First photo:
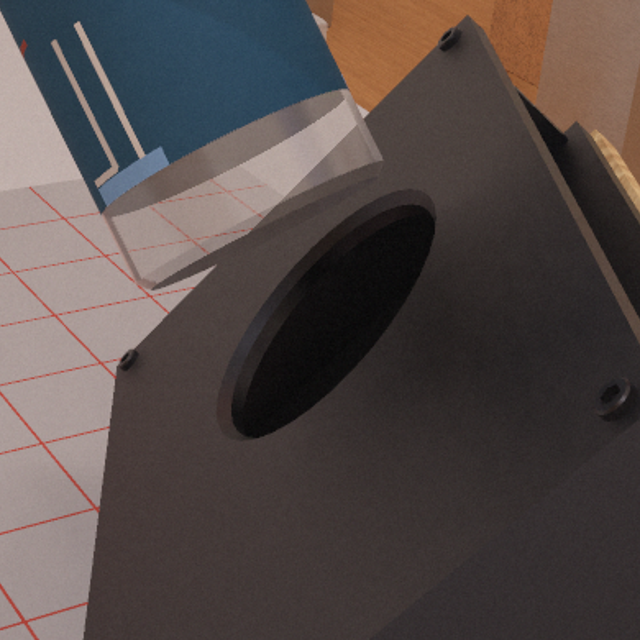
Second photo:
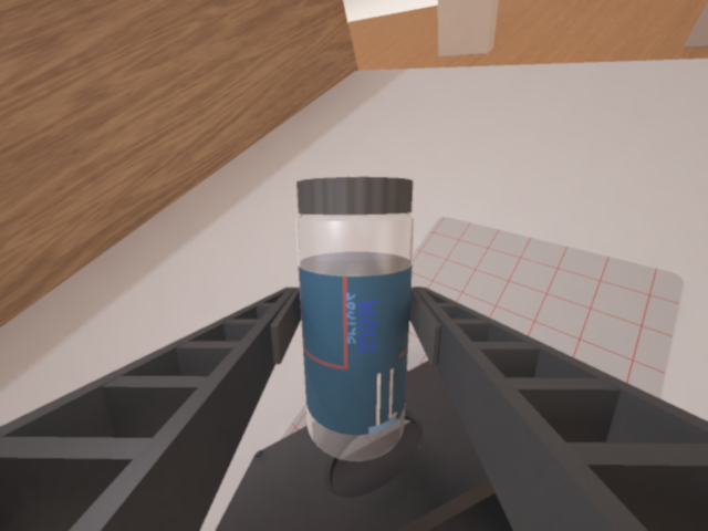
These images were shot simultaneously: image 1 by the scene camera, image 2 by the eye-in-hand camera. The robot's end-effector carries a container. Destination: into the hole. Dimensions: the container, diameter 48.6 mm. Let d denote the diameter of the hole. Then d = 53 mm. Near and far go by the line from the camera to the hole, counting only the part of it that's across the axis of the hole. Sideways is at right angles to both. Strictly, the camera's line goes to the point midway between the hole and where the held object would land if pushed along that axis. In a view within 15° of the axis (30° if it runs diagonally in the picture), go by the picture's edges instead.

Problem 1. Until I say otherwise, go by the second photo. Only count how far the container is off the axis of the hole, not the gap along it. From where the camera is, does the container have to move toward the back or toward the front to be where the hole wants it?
back

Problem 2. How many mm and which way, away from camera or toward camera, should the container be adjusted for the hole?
4 mm away from the camera.

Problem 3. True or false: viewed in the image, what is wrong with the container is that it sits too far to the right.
False

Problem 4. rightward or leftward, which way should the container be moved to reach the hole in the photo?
rightward

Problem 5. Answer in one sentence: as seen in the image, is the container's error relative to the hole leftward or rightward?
Its error is leftward.

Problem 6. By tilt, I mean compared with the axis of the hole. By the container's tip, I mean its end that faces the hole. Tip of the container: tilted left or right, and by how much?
Left by 21.6°

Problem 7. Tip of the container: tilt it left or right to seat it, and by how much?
Right by 21.6°

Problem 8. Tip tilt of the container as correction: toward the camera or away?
As correction, the tip should be tilted 22.9° toward the camera.

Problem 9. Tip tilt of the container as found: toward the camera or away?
As found, the tip is tilted 22.9° away from the camera.

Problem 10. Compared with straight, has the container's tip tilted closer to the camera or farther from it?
Farther from the camera.
